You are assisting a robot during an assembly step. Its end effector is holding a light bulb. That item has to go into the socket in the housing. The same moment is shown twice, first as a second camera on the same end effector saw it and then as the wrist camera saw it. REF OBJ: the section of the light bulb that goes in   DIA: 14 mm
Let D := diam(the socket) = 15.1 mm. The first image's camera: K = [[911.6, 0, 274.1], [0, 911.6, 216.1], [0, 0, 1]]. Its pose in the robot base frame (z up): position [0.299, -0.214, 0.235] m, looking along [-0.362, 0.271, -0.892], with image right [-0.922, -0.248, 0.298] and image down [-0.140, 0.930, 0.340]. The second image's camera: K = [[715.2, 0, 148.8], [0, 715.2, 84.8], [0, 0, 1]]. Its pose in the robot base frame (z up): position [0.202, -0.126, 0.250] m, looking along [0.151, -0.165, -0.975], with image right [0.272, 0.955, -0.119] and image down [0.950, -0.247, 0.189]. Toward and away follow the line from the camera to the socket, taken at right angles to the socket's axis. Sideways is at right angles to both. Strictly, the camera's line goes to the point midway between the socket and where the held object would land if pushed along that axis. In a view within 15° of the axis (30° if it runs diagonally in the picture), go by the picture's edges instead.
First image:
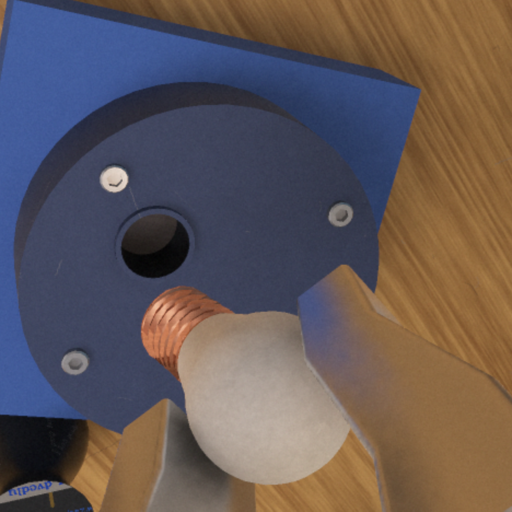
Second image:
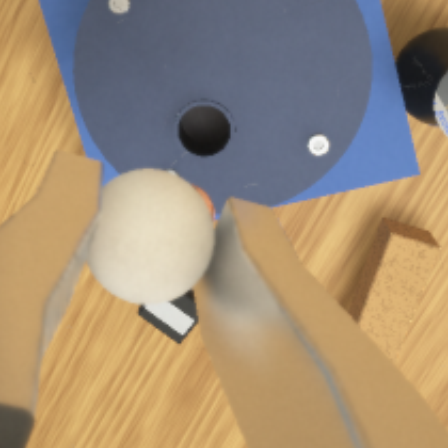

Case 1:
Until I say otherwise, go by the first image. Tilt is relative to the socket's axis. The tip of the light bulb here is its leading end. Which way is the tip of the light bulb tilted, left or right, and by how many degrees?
Left, 15 degrees
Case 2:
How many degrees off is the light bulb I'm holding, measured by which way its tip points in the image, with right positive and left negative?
-15°
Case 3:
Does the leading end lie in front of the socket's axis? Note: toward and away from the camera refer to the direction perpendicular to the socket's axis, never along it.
Yes
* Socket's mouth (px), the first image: x=155, y=246
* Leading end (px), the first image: x=176, y=323
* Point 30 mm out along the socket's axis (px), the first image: x=184, y=305
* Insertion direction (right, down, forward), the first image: [-0.30, -0.34, 0.89]
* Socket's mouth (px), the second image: x=204, y=131
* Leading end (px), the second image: x=185, y=213
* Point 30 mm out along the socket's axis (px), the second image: x=198, y=161
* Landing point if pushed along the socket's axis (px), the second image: x=196, y=154
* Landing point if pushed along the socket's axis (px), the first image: x=132, y=226
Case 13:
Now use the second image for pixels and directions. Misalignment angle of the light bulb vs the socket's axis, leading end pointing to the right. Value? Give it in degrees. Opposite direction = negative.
12
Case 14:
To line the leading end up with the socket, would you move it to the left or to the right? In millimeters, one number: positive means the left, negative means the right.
-1
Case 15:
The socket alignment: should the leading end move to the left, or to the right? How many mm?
1 mm right
